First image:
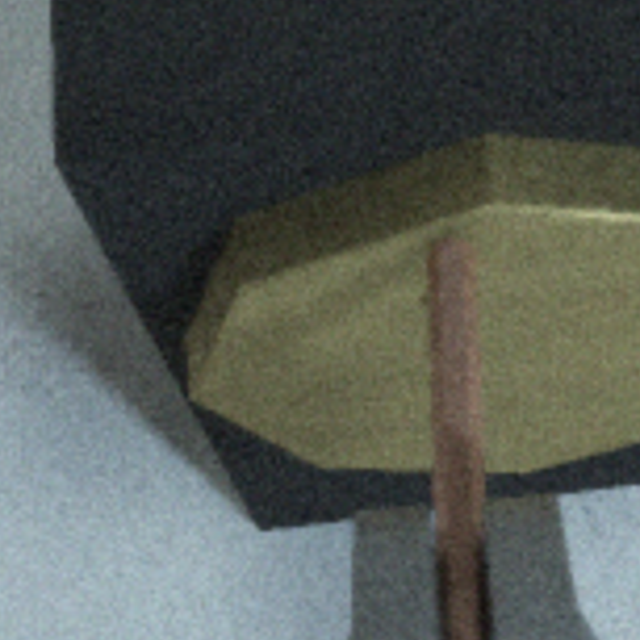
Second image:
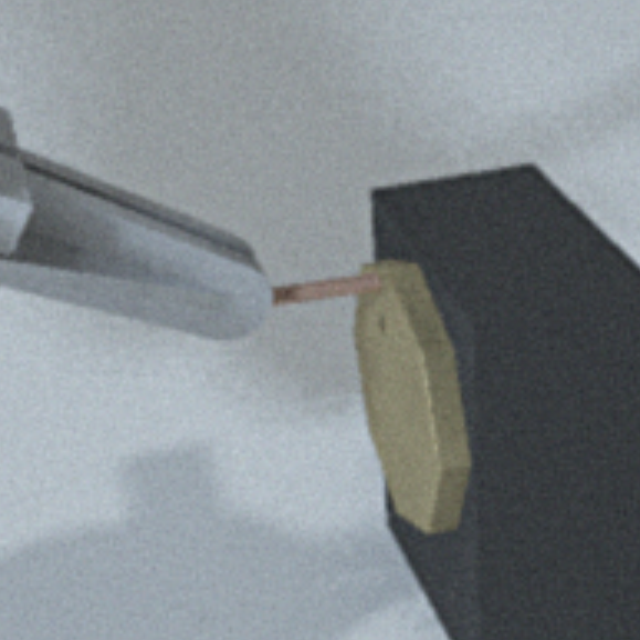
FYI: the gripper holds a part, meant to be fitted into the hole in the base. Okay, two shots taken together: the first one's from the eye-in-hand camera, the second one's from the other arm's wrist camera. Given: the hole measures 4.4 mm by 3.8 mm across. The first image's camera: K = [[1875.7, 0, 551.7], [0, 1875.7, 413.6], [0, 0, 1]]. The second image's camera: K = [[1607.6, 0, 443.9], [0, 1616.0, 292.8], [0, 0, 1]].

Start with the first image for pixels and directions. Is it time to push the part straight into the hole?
No. Swing the part's rear end 3.8° right, pivoting on its leading end. Roll it 2.9° counterclockwise, as seen from its rear end. Move the part 0.9 mm left and 9.2 mm away from the camera. Then guide it straight in.
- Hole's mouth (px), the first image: (444, 297)
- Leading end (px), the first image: (451, 247)
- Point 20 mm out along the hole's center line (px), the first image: (471, 549)
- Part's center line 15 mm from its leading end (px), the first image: (458, 445)
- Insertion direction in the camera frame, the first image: [-0.12, -0.92, 0.37]
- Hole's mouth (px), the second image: (382, 322)
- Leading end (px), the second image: (378, 281)
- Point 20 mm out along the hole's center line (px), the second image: (277, 341)
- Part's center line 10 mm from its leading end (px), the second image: (325, 289)
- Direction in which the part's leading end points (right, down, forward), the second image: [0.96, -0.14, 0.23]
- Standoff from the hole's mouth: 0.6 mm
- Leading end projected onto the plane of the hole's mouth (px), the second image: (382, 280)
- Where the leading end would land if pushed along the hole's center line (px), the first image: (450, 239)

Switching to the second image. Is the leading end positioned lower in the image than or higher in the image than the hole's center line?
Higher

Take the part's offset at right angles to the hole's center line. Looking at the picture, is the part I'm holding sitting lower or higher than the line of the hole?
higher

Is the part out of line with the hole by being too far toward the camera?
Yes

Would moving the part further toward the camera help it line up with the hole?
No
